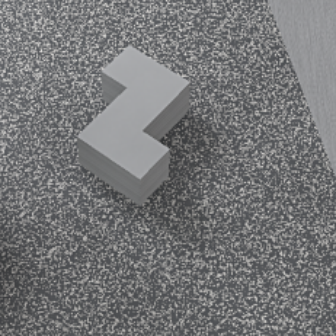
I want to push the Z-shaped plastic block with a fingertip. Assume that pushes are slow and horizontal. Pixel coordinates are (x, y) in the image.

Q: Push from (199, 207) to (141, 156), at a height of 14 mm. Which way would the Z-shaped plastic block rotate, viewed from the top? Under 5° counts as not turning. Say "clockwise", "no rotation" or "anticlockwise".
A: clockwise
